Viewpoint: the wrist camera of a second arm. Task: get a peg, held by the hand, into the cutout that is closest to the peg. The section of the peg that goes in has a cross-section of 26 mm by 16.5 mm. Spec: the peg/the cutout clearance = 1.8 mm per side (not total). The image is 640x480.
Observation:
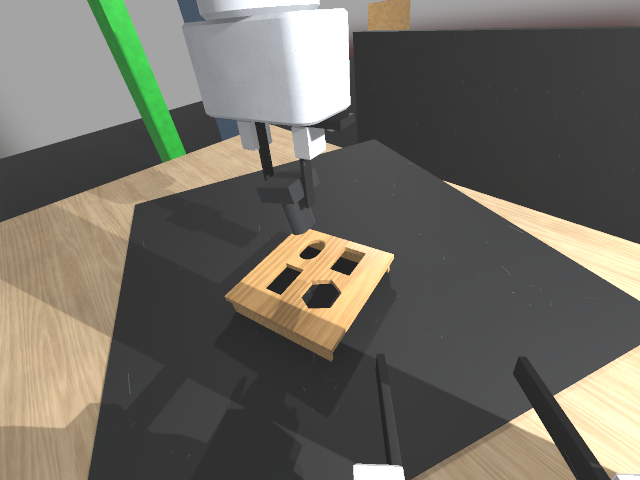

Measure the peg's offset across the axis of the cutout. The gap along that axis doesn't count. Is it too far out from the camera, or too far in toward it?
Too far in toward the camera, 4 mm.
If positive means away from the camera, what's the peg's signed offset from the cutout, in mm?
-4 mm
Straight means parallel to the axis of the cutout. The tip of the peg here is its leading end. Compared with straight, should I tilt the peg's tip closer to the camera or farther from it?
Farther from the camera.
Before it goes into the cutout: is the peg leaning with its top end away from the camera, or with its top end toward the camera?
away
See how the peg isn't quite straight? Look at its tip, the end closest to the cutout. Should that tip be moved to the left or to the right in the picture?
Left
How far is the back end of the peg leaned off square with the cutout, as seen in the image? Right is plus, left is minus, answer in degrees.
-8°
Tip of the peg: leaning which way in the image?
Right
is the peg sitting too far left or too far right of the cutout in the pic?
too far left
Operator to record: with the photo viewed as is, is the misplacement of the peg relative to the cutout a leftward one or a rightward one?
Leftward
